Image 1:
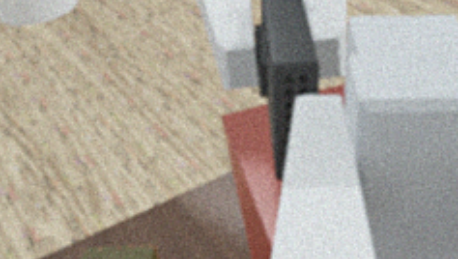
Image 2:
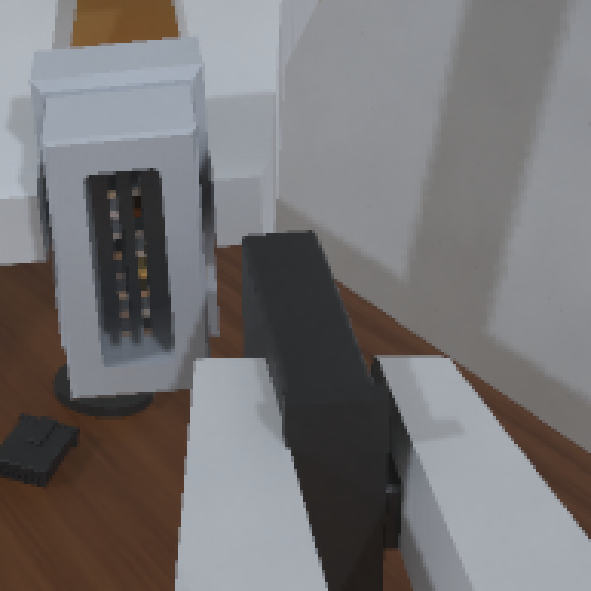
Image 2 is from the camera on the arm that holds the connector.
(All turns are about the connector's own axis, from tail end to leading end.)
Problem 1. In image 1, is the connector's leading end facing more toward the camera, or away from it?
toward
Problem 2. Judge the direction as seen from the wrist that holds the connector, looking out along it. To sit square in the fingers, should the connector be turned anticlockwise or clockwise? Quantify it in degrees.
clockwise, 4°
